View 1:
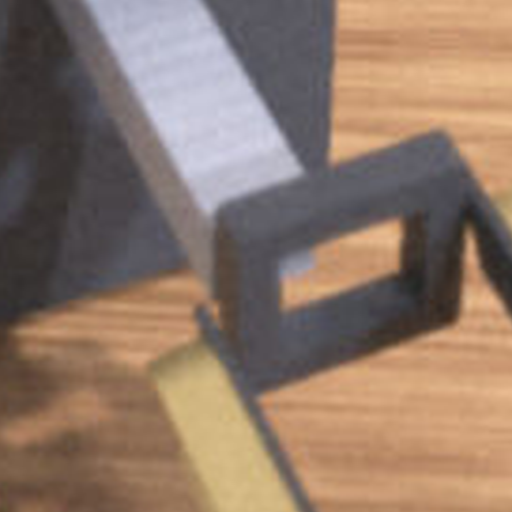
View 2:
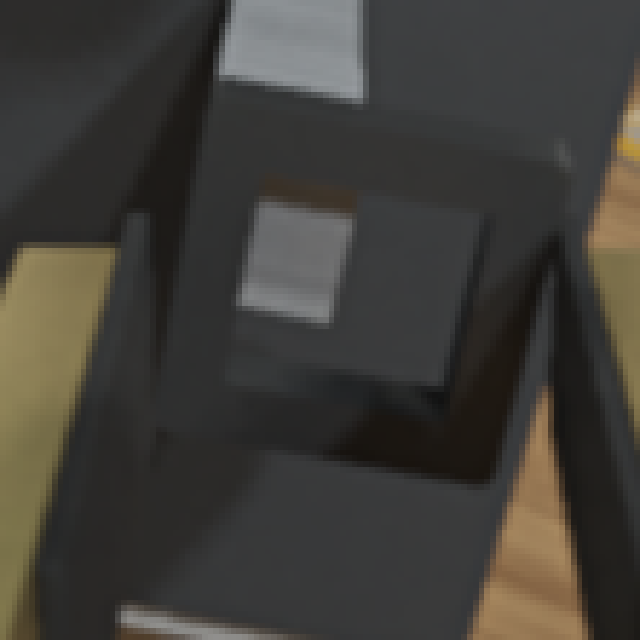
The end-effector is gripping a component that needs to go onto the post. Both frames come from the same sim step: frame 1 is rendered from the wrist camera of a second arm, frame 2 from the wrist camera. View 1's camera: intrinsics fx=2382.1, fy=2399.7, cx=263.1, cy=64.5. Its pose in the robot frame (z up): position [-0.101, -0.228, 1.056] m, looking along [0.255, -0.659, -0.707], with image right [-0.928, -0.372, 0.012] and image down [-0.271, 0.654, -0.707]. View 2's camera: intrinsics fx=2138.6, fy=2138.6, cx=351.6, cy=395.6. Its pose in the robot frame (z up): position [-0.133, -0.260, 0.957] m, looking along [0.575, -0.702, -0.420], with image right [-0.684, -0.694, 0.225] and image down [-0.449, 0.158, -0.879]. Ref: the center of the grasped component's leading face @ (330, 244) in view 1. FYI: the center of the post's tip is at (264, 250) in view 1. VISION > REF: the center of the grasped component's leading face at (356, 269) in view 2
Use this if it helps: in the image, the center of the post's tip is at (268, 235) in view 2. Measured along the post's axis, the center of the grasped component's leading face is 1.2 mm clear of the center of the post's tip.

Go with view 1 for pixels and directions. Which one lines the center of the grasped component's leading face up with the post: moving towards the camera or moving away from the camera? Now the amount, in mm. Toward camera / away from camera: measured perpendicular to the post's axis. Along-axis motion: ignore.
Towards, 2 mm
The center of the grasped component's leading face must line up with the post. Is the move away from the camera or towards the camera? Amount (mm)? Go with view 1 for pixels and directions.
Towards, 2 mm
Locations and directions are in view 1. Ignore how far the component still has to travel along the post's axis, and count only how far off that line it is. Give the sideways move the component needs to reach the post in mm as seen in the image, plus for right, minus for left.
-5 mm
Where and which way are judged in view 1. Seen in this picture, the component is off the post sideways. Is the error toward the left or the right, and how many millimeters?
Toward the right, 5 mm
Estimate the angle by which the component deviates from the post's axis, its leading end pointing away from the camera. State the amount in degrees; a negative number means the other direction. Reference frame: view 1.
0.0
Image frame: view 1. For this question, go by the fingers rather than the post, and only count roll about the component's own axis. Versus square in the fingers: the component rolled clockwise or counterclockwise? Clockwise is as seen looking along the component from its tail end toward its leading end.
Clockwise
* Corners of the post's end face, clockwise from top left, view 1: (211, 229), (317, 195), (314, 269), (212, 303)
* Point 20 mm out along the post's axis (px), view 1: (374, 445)
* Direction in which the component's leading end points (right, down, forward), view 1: [-0.40, -0.65, 0.64]
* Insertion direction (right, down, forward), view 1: [-0.40, -0.65, 0.64]
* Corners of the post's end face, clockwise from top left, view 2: (205, 144), (363, 179), (328, 322), (175, 290)
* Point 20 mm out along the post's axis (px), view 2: (253, 389)
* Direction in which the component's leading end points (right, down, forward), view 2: [0.00, -0.43, 0.90]
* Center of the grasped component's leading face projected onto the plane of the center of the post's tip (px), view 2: (356, 262)
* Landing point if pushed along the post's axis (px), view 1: (324, 234)
